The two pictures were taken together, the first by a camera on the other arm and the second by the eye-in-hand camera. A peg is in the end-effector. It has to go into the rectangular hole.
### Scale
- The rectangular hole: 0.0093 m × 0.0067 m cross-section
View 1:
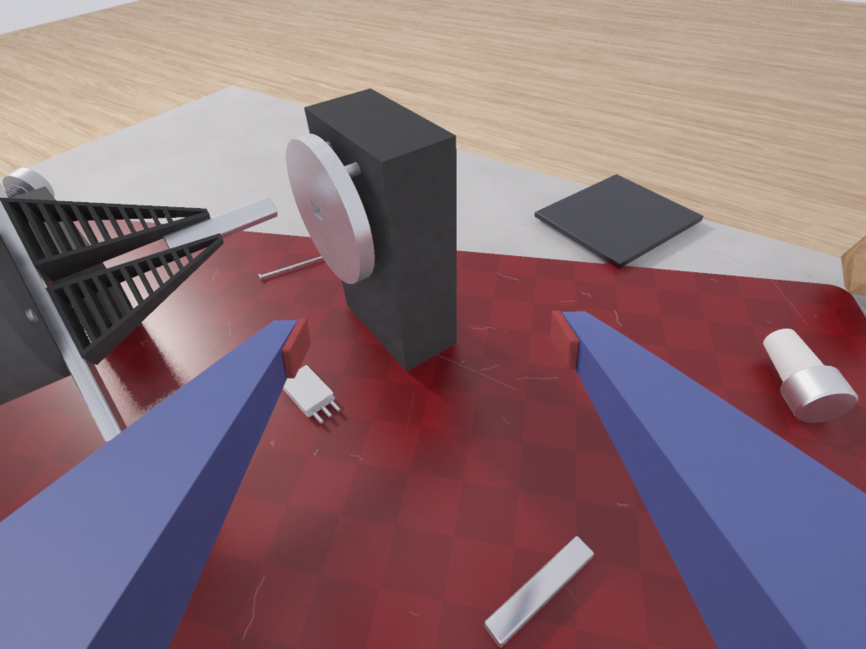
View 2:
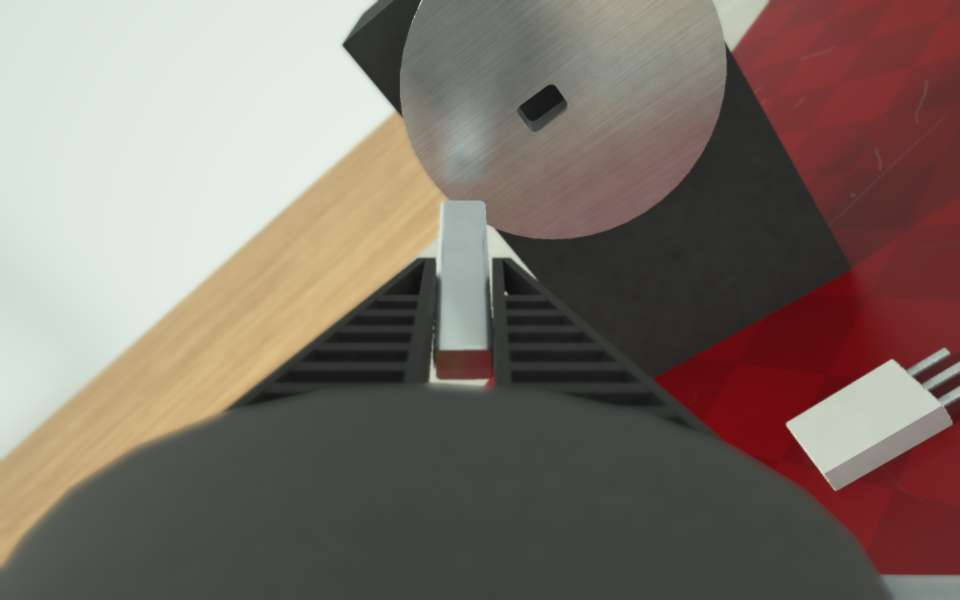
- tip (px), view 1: (273, 206)
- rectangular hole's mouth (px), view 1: (316, 210)
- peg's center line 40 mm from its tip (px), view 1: (188, 239)
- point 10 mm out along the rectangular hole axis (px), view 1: (295, 218)
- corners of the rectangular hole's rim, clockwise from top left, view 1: (310, 199), (319, 208), (322, 221), (313, 212)
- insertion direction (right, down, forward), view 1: [0.81, -0.43, 0.39]
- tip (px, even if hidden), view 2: (463, 214)
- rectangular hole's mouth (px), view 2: (542, 108)
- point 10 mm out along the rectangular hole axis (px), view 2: (546, 124)
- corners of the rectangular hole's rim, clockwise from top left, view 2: (514, 109), (552, 81), (571, 107), (533, 134)
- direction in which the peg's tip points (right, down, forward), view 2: [-0.02, -0.55, 0.83]
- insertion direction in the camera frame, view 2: [0.00, -0.53, 0.85]
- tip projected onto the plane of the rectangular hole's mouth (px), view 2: (463, 190)
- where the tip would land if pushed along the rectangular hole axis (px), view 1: (296, 197)
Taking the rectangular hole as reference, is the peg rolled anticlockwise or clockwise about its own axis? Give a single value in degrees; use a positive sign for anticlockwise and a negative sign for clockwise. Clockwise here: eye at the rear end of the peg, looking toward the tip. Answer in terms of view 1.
-37
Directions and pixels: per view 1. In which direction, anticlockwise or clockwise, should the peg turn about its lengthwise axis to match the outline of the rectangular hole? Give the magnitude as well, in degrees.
anticlockwise, 37°
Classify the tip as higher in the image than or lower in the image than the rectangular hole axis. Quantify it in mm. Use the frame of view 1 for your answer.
higher, 9 mm
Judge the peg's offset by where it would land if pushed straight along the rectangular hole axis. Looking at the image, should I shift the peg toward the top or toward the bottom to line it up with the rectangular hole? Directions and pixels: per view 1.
Shift it toward the bottom of the image.
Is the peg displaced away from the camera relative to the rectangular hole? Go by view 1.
Yes
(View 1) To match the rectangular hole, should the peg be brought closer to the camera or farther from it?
Closer
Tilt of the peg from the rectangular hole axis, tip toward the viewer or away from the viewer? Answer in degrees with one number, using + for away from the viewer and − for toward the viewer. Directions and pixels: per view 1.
-1
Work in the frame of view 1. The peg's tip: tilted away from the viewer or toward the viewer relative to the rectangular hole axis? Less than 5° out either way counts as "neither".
neither
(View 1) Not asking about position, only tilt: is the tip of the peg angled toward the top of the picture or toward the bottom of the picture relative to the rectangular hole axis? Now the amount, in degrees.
up, 1°
